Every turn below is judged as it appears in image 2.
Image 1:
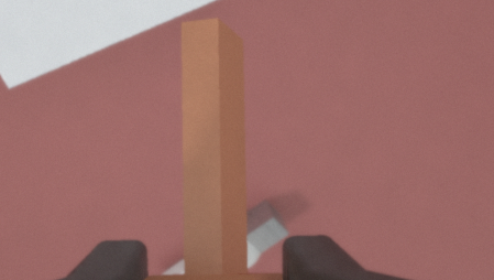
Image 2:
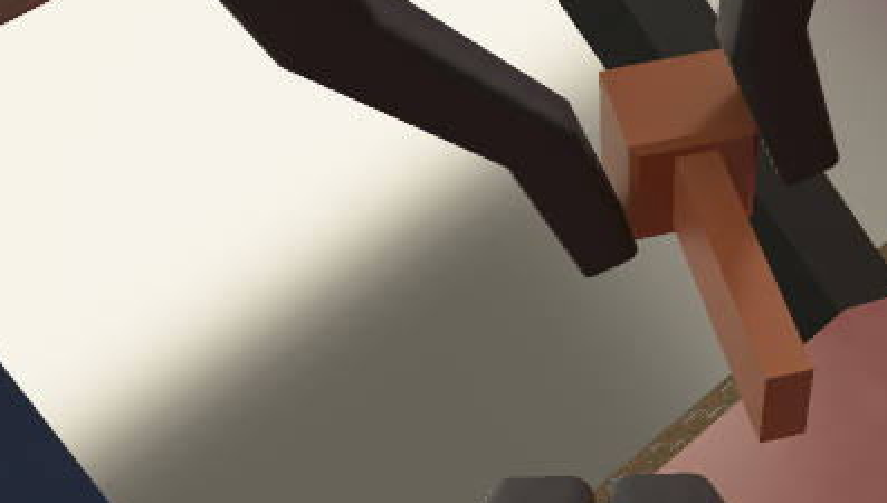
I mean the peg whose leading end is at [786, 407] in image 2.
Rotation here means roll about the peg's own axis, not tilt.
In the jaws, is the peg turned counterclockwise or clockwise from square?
clockwise

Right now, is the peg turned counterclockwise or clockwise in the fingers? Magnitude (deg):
19° clockwise
